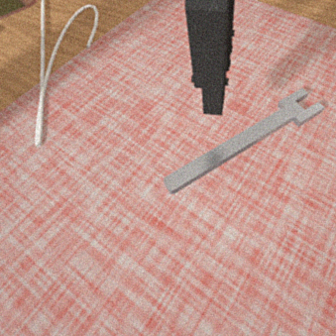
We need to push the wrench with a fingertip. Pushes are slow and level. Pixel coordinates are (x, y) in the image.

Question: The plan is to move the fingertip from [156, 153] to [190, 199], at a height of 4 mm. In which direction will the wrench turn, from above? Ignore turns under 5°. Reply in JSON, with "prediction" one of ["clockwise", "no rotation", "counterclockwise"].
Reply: {"prediction": "counterclockwise"}
